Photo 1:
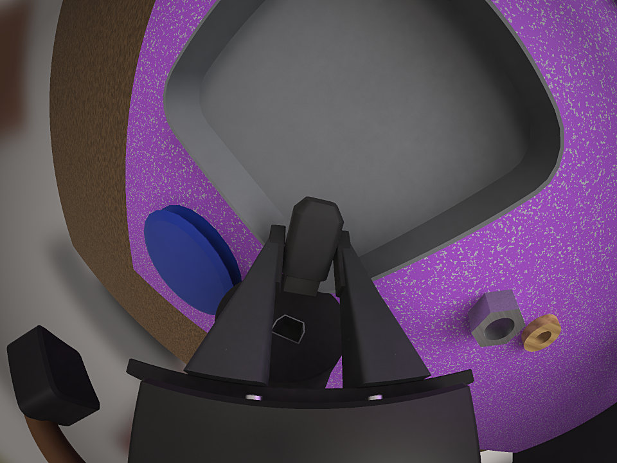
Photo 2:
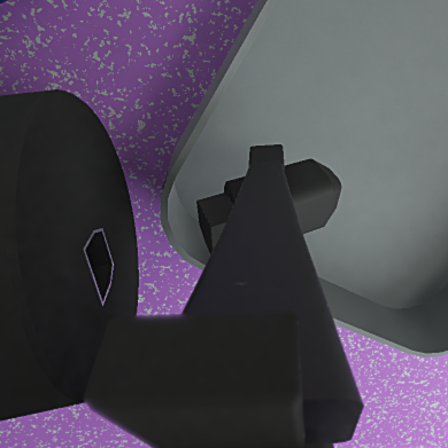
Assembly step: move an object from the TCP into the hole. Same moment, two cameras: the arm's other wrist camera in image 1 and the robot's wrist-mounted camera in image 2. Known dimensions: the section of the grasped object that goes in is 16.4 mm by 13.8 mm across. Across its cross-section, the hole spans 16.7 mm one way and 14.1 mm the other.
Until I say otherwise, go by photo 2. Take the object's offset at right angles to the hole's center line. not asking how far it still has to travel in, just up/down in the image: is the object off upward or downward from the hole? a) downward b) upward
b
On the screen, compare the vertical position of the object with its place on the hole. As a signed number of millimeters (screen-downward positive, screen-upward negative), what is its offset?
-4.5 mm
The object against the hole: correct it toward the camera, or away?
toward the camera
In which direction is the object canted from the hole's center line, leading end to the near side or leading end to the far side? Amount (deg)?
13 degrees to the near side
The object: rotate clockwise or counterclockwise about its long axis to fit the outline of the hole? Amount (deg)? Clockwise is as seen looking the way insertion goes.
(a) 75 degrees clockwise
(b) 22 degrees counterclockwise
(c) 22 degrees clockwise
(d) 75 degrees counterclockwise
c
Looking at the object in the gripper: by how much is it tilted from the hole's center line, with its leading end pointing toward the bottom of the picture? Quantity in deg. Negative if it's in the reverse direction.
8
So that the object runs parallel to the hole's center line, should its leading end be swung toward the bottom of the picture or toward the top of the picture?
up
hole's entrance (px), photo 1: (289,327)
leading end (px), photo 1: (299,286)
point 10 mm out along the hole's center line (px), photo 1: (291,318)
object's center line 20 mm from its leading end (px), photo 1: (308,252)
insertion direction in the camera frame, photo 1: [-0.17, 0.83, 0.53]
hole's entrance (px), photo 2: (101,261)
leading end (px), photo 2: (204,228)
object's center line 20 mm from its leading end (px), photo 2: (263,209)
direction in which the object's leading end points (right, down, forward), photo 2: [-0.90, 0.25, -0.36]
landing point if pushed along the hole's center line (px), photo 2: (106,244)
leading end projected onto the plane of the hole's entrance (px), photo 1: (292,318)
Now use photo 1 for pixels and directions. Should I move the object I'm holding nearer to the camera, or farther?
I should move it nearer.
